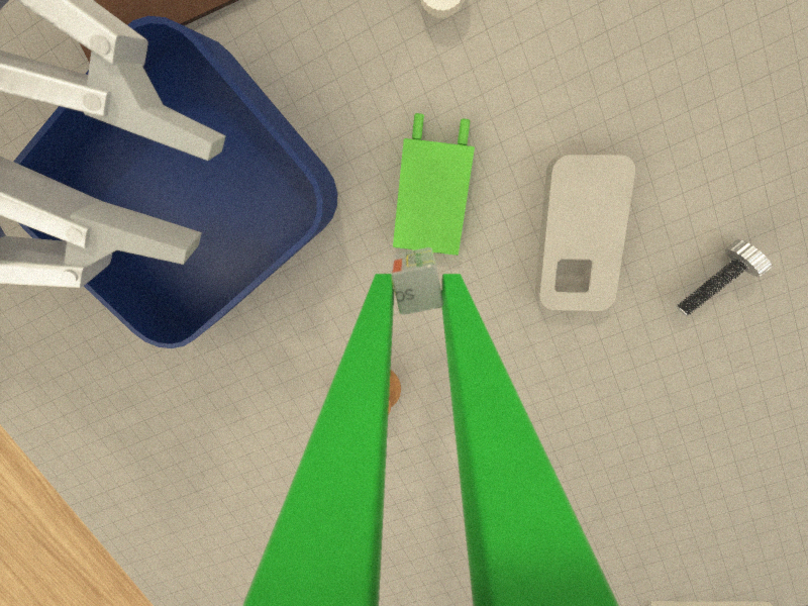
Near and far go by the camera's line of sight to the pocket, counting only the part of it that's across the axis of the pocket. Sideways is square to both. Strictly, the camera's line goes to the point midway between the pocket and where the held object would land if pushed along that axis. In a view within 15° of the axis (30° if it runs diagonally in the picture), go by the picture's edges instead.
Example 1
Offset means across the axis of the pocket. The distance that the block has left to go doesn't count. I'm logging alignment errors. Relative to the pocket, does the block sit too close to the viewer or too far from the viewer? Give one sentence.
It sits too close to the viewer.
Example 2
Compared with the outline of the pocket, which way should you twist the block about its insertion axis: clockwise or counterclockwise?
Twist it clockwise.
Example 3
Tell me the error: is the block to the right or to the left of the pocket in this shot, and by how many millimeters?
To the left, 57 millimeters
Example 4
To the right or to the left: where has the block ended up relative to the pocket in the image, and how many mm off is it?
To the left, 57 mm
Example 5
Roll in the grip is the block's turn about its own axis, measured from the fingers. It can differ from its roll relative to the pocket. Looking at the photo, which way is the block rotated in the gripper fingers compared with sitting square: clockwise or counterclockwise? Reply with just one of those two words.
counterclockwise
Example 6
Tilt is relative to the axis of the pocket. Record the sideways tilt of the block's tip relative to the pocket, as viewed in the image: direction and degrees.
Left, 3.4°
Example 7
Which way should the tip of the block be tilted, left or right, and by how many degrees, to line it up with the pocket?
Right, 3.4 degrees
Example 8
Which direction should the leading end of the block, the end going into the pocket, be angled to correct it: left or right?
right
